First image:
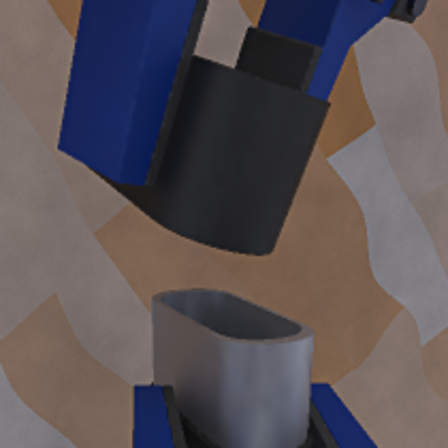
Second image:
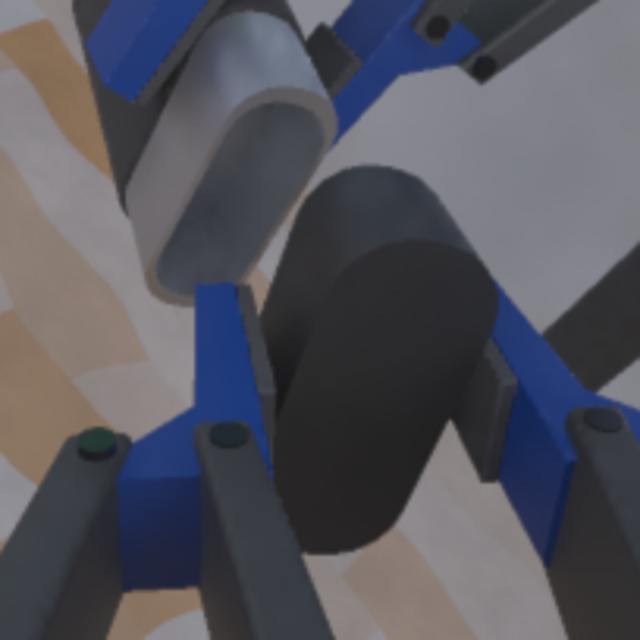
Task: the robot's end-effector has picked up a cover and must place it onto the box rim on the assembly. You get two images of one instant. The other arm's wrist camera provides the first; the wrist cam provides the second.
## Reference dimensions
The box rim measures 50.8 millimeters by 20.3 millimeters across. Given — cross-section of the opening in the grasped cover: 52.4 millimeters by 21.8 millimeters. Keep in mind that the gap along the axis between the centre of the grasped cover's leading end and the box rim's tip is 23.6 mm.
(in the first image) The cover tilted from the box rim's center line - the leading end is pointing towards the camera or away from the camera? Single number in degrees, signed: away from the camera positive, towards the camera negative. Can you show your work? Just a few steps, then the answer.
If it were straight, the cover would be seen about 85° from end-on
It's seen about 79° from end-on
Its rear end leans 85 - 79 = 6° towards the camera, so its leading end points away from the camera
Answer: 6
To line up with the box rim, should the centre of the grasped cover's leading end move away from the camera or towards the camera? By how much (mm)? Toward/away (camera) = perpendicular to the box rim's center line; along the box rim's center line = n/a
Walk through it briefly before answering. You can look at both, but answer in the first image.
The first image: leading end at [170, 201], box rim at [224, 312]
The second image: leading end at [333, 318], box rim at [237, 207]
Let g be the gap along the axis, d the offset away from the first image's camera, and s the offset to the right in the first image
s ≈ -11.4 mm
In the first image it looks 21.7 mm out along the axis: 0.97 g + 0.24 d + 0.01 s = 21.7
In the second image it looks 8.8 mm across the axis (right is positive): -0.91 d - 0.41 s = 8.8
Solving: g = 23.6 mm, d = -4.5 mm
Answer: 4.5 mm away
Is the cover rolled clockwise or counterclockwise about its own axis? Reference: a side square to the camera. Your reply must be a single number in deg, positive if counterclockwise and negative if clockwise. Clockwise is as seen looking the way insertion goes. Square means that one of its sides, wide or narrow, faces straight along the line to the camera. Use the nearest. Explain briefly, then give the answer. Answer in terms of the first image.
Across its leading end, its midline runs from [115, 190] to [219, 211]
Square to the camera, that would run from [110, 182] to [228, 220]
So it's rolled about 31° counterclockwise
Answer: 31
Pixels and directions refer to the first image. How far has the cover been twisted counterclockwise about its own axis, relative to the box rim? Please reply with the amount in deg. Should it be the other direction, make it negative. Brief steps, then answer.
Across its leading end, its midline runs from [115, 190] to [219, 211]
Matched to the box rim, that would run from [113, 188] to [222, 213]
So it's rolled about 6° counterclockwise
Answer: 6
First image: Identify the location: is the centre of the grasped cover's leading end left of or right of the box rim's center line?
Left
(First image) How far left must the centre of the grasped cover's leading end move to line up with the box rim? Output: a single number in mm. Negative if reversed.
-11.4
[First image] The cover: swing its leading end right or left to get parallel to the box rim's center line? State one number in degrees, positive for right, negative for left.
18
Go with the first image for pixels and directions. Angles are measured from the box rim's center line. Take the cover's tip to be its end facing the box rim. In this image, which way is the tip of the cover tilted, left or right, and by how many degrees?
Left, 18 degrees
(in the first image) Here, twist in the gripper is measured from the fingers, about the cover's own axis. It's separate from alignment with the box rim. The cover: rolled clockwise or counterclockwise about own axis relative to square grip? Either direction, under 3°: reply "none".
Clockwise
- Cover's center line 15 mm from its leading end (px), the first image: [193, 123]
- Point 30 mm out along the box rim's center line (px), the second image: [282, 335]
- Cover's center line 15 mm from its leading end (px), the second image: [351, 369]
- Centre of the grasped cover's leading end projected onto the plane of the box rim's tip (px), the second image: [294, 223]
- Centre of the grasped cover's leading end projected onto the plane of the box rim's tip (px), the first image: [171, 317]
